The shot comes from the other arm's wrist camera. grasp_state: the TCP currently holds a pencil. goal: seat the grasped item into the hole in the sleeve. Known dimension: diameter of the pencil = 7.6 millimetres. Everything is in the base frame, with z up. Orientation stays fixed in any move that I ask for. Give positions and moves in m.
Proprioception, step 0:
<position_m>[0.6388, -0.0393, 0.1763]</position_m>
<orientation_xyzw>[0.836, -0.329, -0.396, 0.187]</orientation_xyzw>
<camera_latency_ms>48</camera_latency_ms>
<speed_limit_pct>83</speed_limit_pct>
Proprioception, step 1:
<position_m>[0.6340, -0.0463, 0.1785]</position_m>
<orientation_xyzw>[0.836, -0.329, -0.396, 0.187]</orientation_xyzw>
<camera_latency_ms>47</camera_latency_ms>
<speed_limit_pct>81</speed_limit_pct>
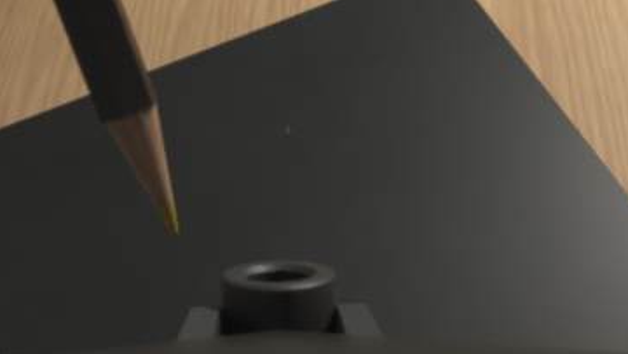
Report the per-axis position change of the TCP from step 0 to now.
[-0.0048, -0.0070, 0.0022]
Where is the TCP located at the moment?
[0.6340, -0.0463, 0.1785]
